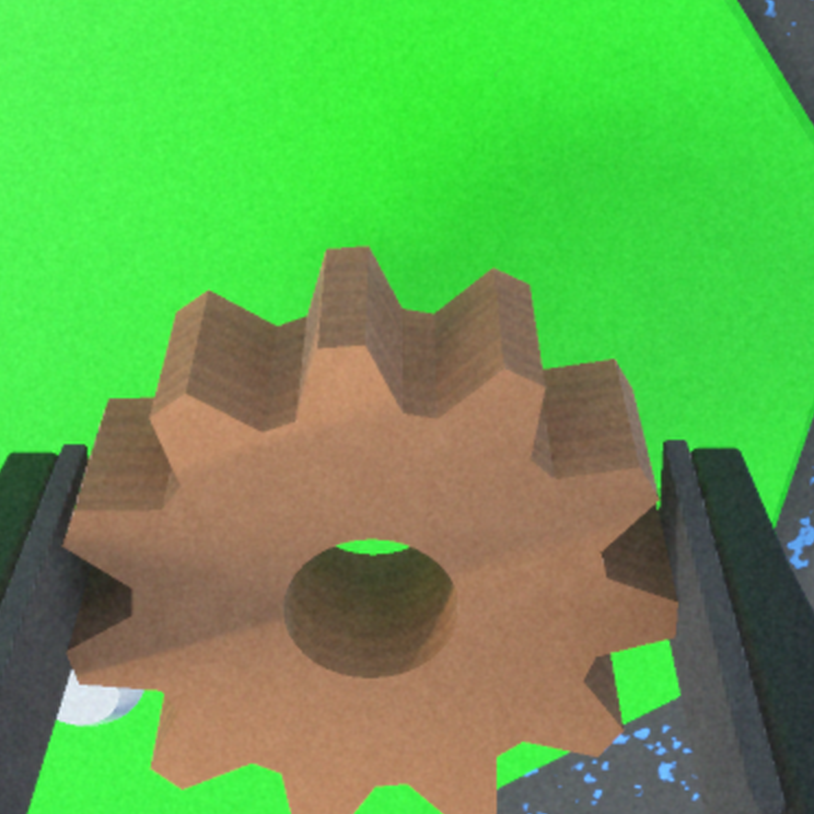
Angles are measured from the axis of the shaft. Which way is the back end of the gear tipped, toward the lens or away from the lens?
Away from the lens
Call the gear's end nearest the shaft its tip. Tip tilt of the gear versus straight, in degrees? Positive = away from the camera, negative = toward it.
-2°
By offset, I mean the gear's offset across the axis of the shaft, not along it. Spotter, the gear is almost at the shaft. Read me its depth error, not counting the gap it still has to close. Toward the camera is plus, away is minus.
+34.3 mm
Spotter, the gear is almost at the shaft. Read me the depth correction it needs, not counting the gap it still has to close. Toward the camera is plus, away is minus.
-34.3 mm
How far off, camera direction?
34.3 mm too close to the camera.
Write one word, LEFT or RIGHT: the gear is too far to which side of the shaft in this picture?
RIGHT
